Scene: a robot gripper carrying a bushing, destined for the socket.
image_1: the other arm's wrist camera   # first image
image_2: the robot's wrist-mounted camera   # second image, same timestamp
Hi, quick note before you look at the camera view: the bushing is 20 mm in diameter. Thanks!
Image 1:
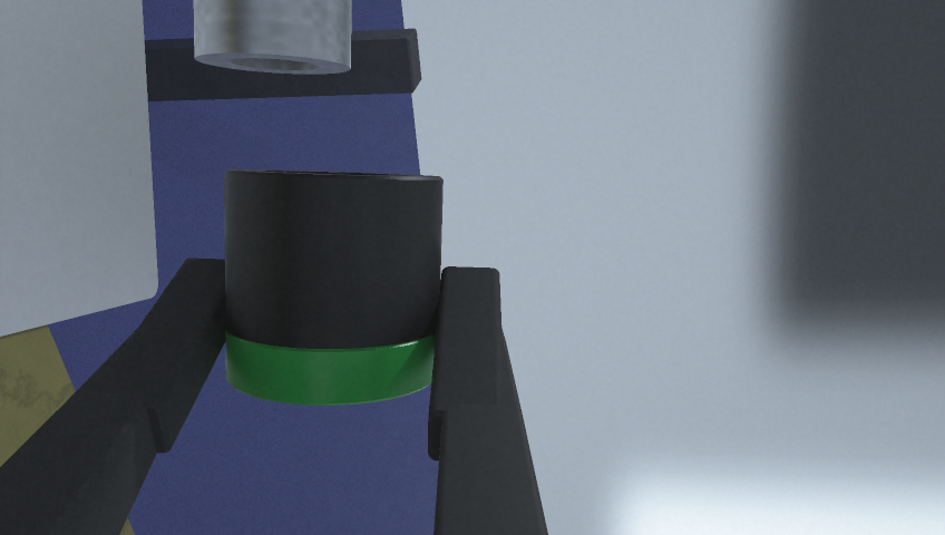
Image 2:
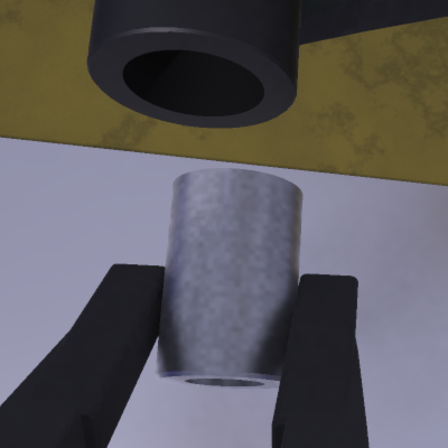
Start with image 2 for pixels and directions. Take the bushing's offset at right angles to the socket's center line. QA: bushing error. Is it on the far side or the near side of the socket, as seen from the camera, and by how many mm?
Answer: Far side, 5.7 mm

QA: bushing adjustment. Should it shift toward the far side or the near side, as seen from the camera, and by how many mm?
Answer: Near side, 5.7 mm

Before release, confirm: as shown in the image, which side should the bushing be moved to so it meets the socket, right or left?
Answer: Left

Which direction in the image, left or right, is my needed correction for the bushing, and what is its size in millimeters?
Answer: Left, 7.9 mm

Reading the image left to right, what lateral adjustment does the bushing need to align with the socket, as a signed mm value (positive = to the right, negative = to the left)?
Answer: -7.9 mm
